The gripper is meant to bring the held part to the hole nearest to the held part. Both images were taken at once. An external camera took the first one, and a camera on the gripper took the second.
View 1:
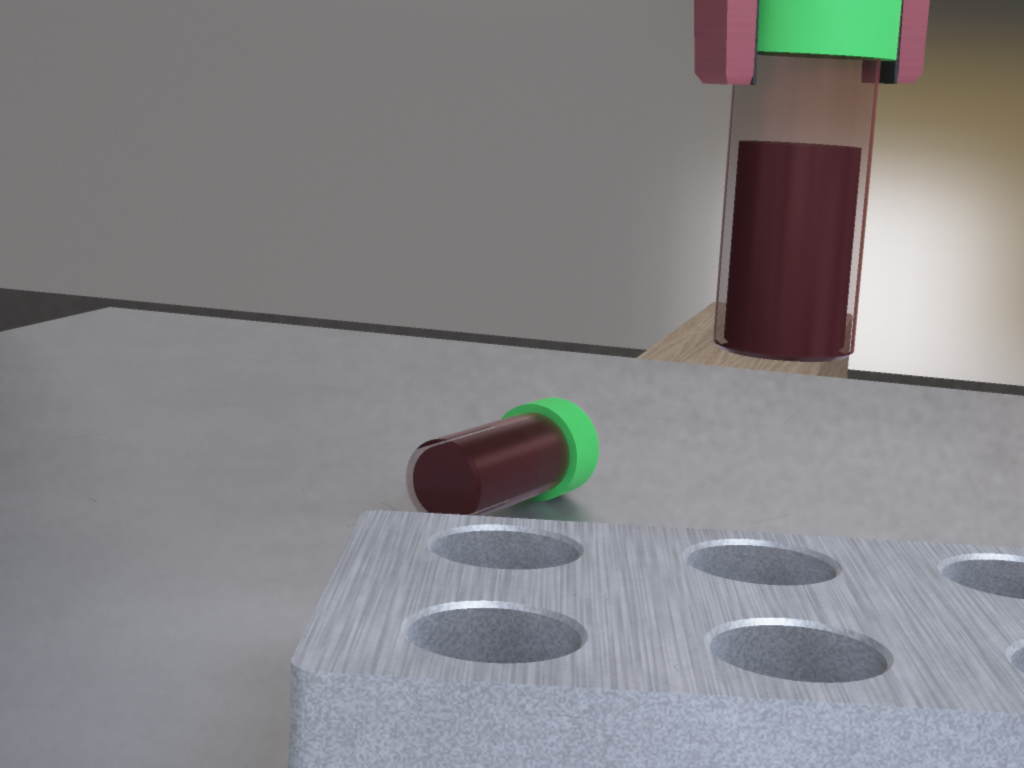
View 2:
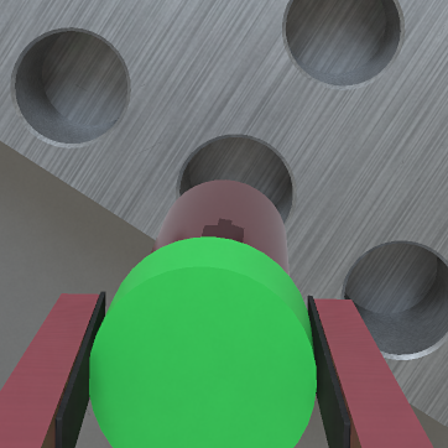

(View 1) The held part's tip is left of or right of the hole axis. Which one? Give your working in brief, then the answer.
Tip at (782, 350), hole at (761, 561)
Gap along the axis ≈ 39.9 mm
Pushed straight in, it lands at (765, 559)
Its miss has a component of 3.4 px right
Scale that way ≈ 5.38 px/mm
Offset = 3.4 / 5.38 = 0.6 mm
So: Right

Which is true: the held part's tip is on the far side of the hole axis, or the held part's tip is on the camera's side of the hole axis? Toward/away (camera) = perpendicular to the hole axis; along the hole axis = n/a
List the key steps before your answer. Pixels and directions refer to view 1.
View 1: tip at (782, 350), hole at (761, 561)
View 2: tip at (223, 241), hole at (236, 194)
Let g be the gap along the axis, d the offset away from view 1's camera, and s the offset to the right in view 1
s ≈ 0.6 mm
In view 1 it looks 38.7 mm out along the axis: 0.96 g + 0.28 d = 38.7
In view 2 it looks 9.7 mm out along the axis: 0.22 g + 0.81 d - 0.54 s = 9.7
Solving: g = 39.9 mm, d = 1.5 mm
So: Far side

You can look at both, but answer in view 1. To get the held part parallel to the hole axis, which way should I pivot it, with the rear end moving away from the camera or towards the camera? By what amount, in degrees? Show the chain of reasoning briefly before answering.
If it were straight, the held part would be seen about 81° from end-on
It's seen about 81° from end-on
Its rear end leans 81 - 81 = 0°
So: 0 degrees

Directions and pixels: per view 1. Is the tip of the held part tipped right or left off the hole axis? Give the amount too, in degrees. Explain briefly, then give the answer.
Tip at (782, 350)
50 mm back along its center line: (805, 74)
If it were straight, that would be at (805, 74)
The difference has a component of 0.0 px right
At about 5.68 px/mm, that's 0.0 / 5.68 = 0.0 mm
Its rear end leans asin(0.0 / 50) = 0° that way
So: 0 degrees
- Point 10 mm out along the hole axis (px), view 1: (765, 509)
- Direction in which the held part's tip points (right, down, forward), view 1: [-0.05, 0.98, 0.18]
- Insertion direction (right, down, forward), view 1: [-0.05, 0.98, 0.18]
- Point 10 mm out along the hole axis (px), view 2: (234, 203)
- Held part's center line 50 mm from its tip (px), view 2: (209, 330)
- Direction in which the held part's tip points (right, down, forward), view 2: [0.03, -0.05, 1.00]
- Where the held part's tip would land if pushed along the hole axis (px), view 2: (230, 196)

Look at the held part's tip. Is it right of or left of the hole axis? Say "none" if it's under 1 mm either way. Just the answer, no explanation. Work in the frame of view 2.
Left

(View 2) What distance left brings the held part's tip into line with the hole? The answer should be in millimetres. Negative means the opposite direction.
-1.3
